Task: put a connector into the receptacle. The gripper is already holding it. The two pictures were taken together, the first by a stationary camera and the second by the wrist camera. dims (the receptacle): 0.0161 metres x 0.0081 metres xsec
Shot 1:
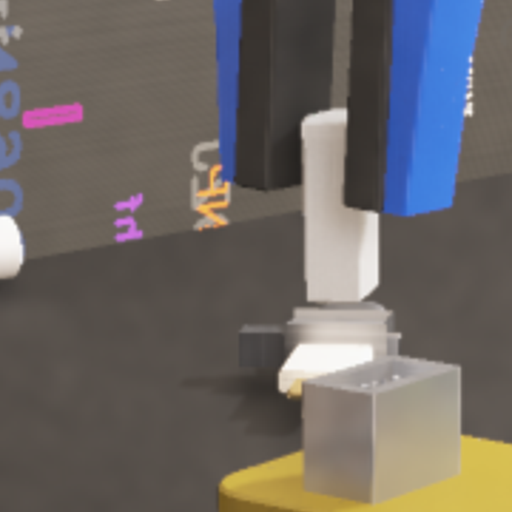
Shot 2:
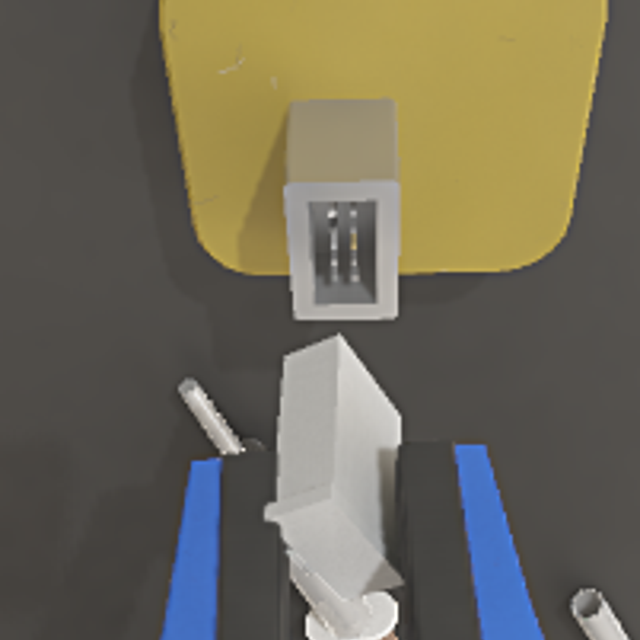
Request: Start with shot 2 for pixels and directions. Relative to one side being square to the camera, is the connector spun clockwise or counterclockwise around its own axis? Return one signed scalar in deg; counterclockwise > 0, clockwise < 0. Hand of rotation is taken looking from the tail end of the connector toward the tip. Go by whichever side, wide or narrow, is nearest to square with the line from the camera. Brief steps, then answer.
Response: Across its tip, its midline runs from (317, 395) to (371, 375)
Square to the camera, that would run from (313, 384) to (375, 386)
So it's rolled about 31° counterclockwise
So: 31
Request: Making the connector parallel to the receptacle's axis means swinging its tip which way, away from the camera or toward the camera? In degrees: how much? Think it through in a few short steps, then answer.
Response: If it were straight, the connector would be seen about 47° from end-on
It's seen about 46° from end-on
Its tail end leans 47 - 46 = 1° toward the camera, so its tip points away from the camera
So: toward, 1°
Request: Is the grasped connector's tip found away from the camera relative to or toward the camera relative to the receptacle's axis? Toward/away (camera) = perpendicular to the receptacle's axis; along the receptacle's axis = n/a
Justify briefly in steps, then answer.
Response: Shot 2: tip at (344, 385), receptacle at (343, 255)
Shot 1: tip at (342, 293), receptacle at (381, 374)
Let g be the gap along the axis, d the offset away from shot 2's camera, and s the offset to the right in shot 2
s ≈ 0.1 mm
In shot 2 it looks 15.3 mm out along the axis: 0.65 g + 0.76 d = 15.3
In shot 1 it looks 11.4 mm out along the axis: 0.97 g - 0.18 d - 0.14 s = 11.4
Solving: g = 13.4 mm, d = 8.7 mm
So: away
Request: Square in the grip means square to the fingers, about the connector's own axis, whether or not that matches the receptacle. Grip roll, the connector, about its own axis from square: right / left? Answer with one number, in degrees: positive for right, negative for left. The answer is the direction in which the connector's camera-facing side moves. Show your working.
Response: Across its tip, its midline runs from (317, 395) to (371, 375)
Square in the fingers, that would run from (313, 385) to (375, 385)
So it's rolled about 27° left
So: -27
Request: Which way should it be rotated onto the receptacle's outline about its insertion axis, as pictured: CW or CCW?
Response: CW
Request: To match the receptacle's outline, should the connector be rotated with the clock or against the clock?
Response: with
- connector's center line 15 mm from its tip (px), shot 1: (342, 188)
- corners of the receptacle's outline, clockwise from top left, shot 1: (325, 380), (392, 360), (437, 367), (370, 388)
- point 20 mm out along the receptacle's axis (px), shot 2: (343, 376)
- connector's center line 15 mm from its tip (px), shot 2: (340, 480)
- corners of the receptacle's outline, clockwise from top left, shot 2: (307, 201), (377, 200), (376, 303), (314, 305)
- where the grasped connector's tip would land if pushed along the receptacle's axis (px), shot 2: (344, 308)
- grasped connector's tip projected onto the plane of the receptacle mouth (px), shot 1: (343, 385)
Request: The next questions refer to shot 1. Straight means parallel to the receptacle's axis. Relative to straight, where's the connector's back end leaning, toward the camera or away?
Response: It's leaning away from the camera.
